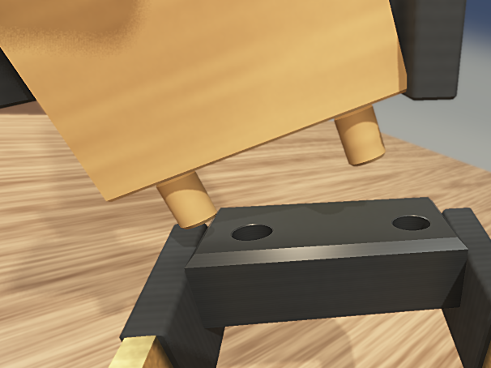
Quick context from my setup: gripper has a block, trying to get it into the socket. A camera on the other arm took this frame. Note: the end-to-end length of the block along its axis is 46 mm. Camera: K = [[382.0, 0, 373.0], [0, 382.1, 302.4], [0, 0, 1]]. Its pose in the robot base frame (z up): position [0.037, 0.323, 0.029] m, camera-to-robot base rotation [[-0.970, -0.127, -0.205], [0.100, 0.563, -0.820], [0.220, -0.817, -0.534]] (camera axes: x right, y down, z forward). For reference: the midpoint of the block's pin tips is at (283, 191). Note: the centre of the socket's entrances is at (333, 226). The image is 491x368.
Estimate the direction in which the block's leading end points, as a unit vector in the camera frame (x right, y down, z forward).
[0.31, 0.82, 0.49]
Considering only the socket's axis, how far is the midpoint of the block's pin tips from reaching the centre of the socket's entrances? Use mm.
9.3 mm
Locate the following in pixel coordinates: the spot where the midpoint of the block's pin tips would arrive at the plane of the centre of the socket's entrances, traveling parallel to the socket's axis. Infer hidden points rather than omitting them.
(290, 237)
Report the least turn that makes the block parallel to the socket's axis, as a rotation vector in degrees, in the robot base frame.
[-5, -17, 1]
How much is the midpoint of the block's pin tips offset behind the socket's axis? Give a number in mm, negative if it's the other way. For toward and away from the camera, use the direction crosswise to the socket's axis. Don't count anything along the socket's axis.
-3.6
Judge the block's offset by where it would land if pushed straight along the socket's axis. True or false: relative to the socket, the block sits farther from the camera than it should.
False
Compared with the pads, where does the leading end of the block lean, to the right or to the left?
right
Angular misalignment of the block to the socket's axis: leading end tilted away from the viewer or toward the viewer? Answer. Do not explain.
toward
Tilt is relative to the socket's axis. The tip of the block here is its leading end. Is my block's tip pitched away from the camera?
No.
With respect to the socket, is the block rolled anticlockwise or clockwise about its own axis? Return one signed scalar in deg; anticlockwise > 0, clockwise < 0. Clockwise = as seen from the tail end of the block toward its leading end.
0.9
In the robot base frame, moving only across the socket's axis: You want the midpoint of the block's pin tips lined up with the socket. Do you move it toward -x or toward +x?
-x
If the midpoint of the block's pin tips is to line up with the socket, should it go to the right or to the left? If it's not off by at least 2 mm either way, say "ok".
right
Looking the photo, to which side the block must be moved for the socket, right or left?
Right
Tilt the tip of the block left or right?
Left
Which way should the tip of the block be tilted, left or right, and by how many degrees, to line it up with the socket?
Left, 16.6 degrees
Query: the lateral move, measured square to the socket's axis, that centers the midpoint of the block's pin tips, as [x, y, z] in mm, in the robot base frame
[-8.5, -4.3, 2.0]
